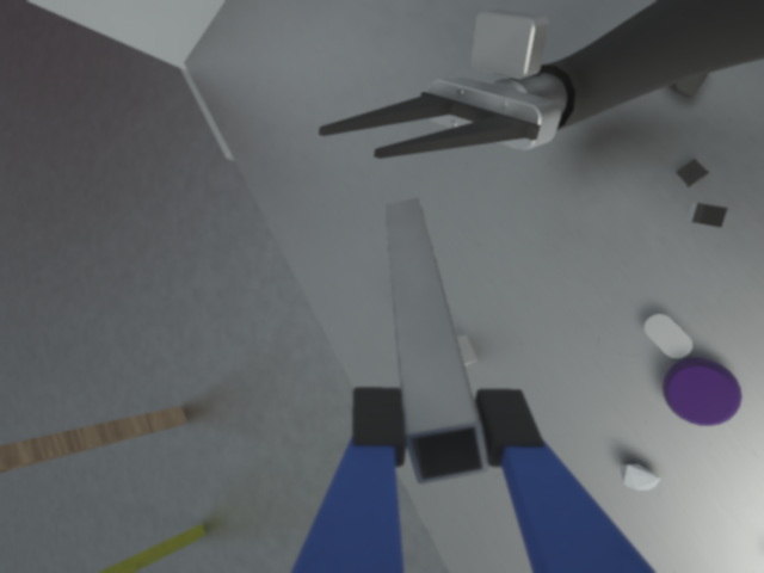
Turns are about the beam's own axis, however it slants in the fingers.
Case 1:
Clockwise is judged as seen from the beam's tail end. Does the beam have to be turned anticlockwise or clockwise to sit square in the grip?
clockwise

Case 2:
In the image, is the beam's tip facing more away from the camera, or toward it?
away

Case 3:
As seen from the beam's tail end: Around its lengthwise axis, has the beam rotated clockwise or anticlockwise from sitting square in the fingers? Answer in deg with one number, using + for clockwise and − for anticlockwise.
-16

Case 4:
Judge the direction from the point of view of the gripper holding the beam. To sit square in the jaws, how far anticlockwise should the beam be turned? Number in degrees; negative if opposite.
-16
